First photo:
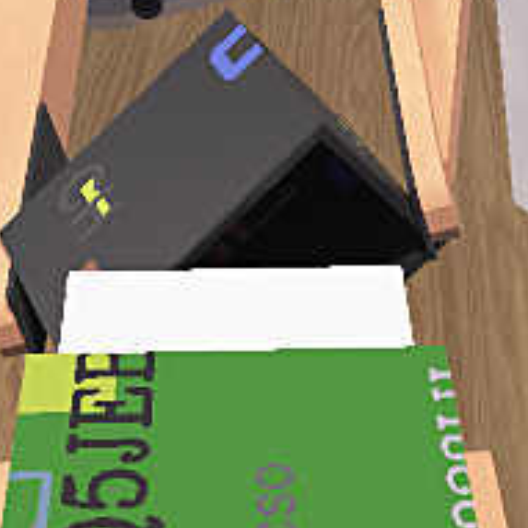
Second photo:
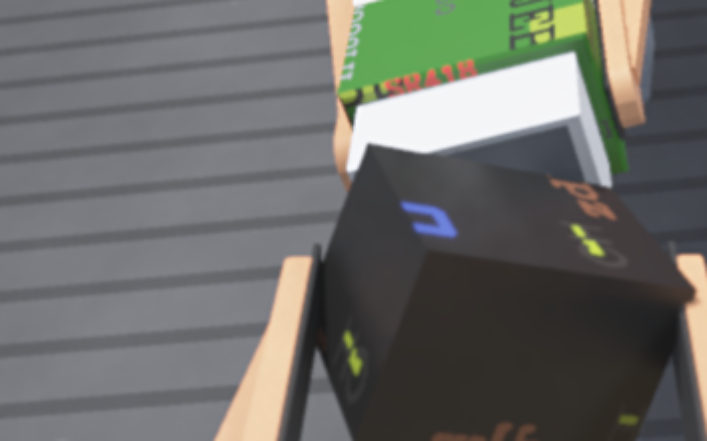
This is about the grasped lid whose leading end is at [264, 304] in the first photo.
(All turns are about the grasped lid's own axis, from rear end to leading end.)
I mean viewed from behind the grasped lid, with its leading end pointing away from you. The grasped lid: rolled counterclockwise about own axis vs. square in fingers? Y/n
No
